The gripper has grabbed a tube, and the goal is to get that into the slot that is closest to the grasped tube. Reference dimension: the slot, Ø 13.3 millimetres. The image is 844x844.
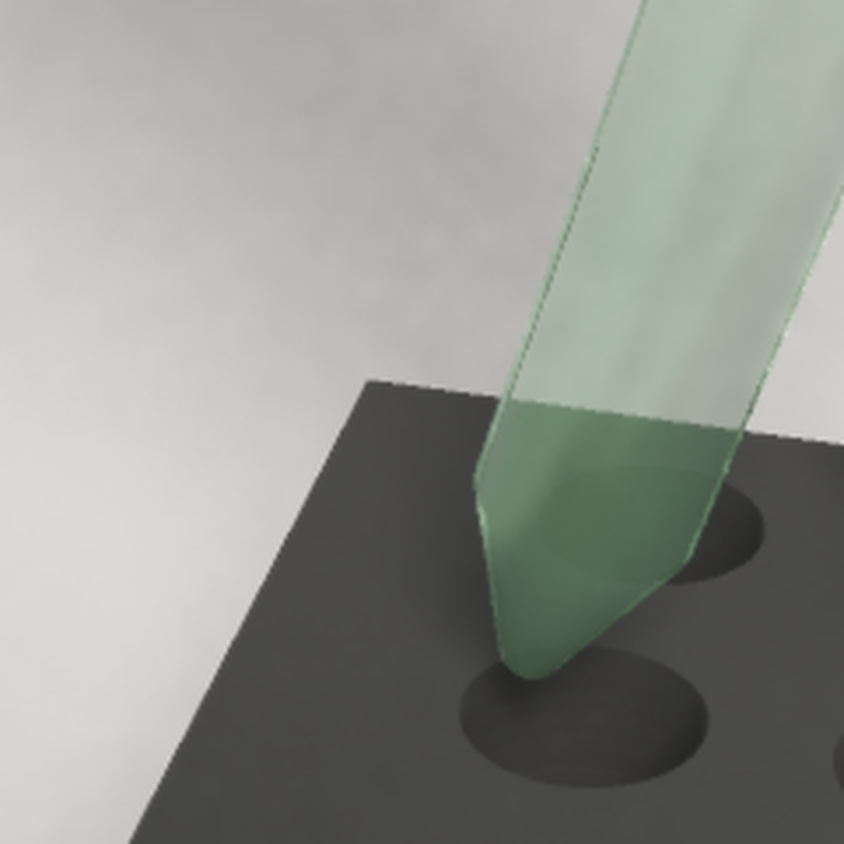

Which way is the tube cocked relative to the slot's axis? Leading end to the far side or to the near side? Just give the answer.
Far side

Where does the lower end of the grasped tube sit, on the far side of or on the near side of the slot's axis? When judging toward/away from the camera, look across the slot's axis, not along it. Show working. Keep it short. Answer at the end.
Leading end at [527, 660], slot at [584, 714]
Gap along the axis ≈ 2.9 mm
Pushed straight in, it lands at [525, 706]
Its miss has a component of 6.7 px to the far side
Scale that way ≈ 10.69 px/mm
Offset = 6.7 / 10.69 = 0.6 mm
=> Far side

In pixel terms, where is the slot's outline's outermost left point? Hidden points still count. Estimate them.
[458, 710]

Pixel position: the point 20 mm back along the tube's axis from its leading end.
[644, 356]

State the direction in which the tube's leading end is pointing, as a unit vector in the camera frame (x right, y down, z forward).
[-0.33, 0.65, 0.68]

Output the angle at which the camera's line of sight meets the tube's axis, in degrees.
52

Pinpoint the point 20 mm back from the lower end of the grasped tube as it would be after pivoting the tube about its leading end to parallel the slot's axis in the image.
[535, 314]
